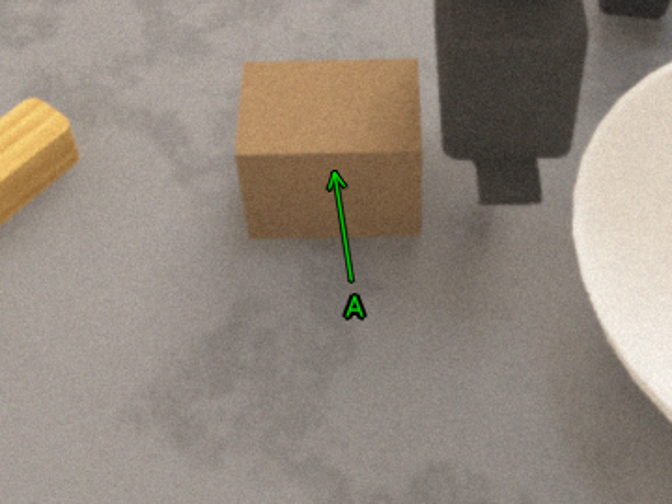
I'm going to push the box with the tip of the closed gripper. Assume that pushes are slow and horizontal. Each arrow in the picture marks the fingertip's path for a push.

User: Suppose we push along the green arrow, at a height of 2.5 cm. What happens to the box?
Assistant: It slides along with almost no turn.
